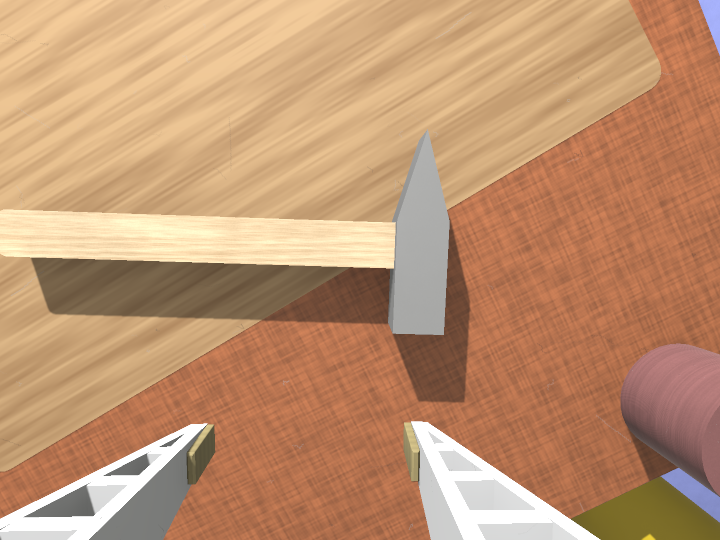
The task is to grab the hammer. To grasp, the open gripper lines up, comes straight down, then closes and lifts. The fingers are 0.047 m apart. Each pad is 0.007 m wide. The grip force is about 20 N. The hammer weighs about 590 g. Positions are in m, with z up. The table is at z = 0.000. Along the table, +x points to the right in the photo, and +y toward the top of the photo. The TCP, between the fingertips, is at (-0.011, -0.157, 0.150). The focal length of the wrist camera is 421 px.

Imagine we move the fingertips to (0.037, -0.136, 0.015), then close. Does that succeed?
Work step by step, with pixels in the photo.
Open fingertips: (374, 286) and (456, 286)
Their height above the table: 0.015 m
Way in: clear.
The fingers overlap it by 0.013 m from their tips.
Width at the pads: 0.027 m
Once gripped, the pads press on it head-on.
Weight: about 590 g
Center of mass: (393, 251), 0.024 m horizontally from the middle of where it's gripped
The pads can hold that.
Answer: Yes.
